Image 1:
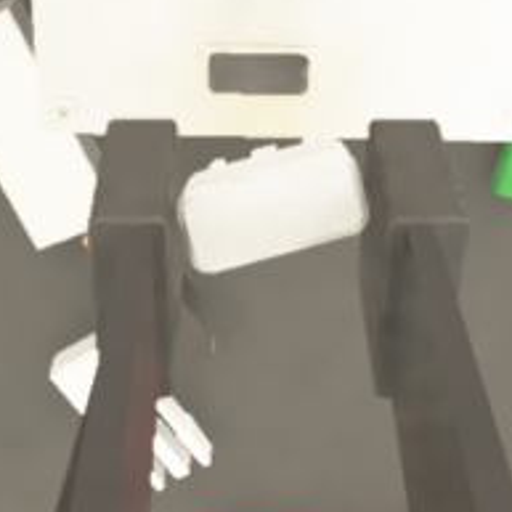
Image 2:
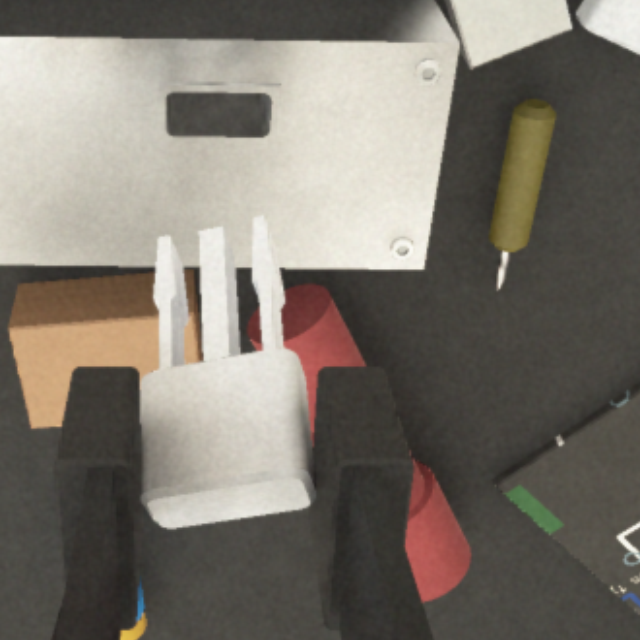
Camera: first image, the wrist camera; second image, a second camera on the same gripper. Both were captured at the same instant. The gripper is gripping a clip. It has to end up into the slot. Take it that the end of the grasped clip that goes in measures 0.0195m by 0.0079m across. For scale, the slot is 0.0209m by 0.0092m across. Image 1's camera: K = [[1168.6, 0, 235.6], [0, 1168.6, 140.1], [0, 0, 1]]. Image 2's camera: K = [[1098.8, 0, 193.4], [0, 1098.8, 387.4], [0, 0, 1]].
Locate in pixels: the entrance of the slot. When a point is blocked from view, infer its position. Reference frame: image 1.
(258, 74)

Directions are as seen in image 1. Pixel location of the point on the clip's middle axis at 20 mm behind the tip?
(270, 185)

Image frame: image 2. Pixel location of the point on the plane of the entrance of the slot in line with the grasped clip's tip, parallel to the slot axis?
(211, 121)

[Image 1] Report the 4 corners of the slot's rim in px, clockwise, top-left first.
(207, 52), (310, 53), (308, 96), (207, 94)

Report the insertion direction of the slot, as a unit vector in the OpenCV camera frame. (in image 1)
[0.01, -0.40, 0.92]

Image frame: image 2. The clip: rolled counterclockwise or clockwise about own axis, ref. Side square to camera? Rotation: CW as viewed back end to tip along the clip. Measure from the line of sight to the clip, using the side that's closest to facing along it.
counterclockwise

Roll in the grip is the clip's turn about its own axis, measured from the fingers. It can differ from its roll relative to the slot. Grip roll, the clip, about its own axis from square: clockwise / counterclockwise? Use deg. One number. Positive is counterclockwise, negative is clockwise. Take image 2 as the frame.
16

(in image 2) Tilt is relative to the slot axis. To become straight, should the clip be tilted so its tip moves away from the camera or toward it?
It should be tilted so its tip moves away from the camera.

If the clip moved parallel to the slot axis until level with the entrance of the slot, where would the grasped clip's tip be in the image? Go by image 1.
(264, 68)

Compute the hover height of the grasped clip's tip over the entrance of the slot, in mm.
49 mm

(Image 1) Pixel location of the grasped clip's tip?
(270, 170)

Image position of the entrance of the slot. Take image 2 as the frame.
(218, 115)

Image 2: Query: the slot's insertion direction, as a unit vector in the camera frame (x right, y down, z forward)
[-0.01, -0.59, 0.81]

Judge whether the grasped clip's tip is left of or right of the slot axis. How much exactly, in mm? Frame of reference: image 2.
left, 1 mm

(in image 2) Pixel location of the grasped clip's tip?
(217, 242)

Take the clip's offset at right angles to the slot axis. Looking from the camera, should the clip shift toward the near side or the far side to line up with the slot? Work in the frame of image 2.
Near side

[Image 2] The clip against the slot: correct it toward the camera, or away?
toward the camera

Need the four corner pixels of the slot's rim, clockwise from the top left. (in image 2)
(165, 91), (272, 93), (269, 137), (165, 136)

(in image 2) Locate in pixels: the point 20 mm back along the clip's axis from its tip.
(221, 341)

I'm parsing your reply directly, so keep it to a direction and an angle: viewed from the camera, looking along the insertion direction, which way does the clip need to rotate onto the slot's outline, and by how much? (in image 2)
clockwise 17°
